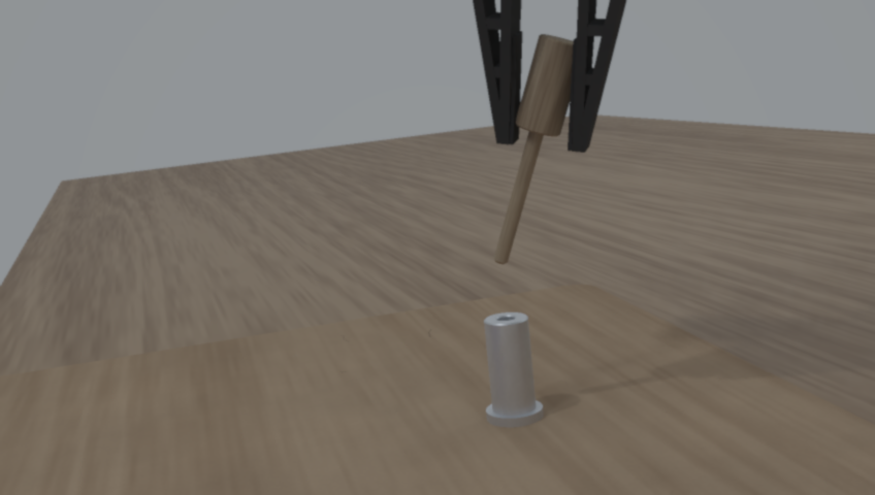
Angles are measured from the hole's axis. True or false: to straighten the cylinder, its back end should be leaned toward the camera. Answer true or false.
false
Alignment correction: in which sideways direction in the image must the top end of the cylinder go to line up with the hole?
Left
